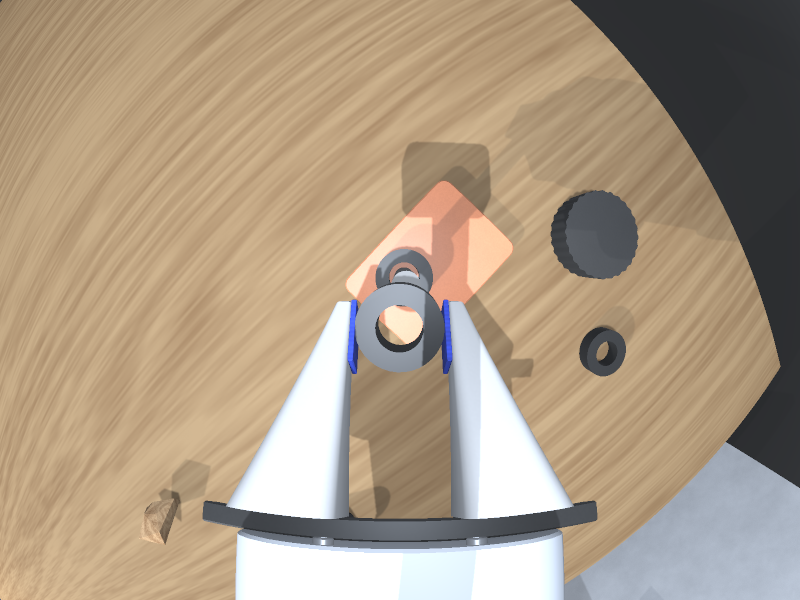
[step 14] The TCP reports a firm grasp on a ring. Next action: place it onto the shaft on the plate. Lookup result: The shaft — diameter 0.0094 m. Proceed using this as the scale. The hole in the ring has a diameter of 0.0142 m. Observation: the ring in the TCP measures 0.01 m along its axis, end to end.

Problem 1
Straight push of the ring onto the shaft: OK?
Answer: Not yet. Swing the ring's tail end 2.1° right, pivoting on its leading end. Move the ring 2 mm right and 12 mm toward the top of the picture. Then slide it straight on.
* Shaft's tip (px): (406, 285)
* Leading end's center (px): (400, 323)
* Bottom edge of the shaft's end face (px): (406, 299)
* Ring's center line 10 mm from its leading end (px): (399, 329)
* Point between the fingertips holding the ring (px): (399, 308)
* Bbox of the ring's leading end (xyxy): [359, 282, 441, 362]
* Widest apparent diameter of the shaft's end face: 29 px
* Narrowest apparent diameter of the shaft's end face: 29 px
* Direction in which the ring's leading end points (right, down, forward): [0.04, -0.11, 0.99]

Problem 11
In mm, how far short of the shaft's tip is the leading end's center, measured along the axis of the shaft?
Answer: Can't tell exactly from nearly end-on: about 0 to 9 mm. A look from the side would settle it.
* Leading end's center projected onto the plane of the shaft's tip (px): (400, 322)
